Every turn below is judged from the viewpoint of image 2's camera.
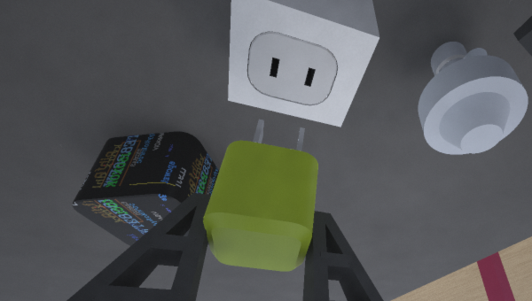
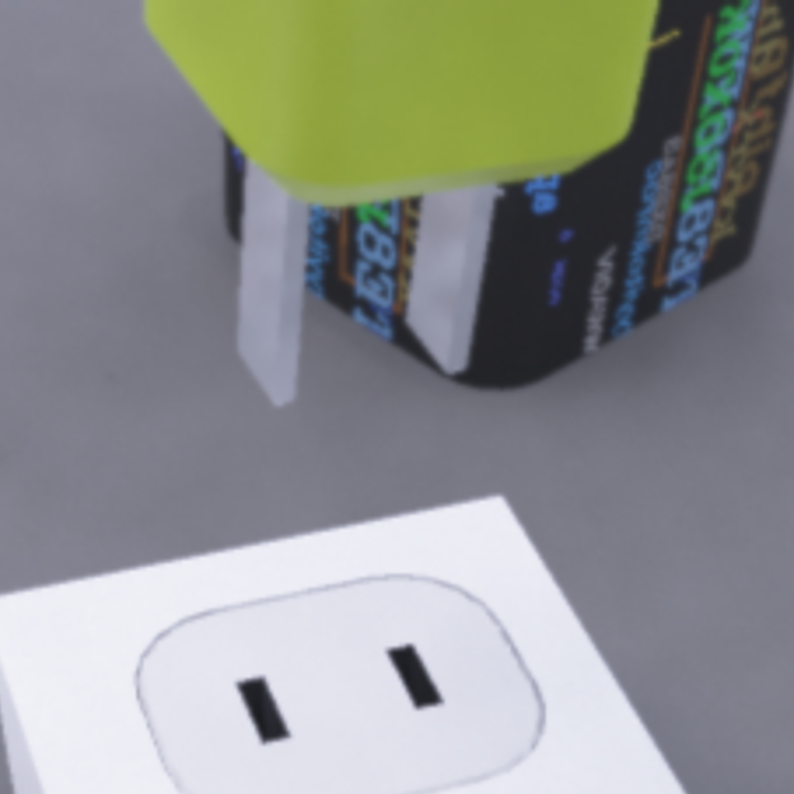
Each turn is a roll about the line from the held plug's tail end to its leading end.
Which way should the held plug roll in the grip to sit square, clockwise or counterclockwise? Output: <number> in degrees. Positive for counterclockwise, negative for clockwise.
-5.0

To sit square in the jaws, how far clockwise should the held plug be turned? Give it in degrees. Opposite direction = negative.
5.0
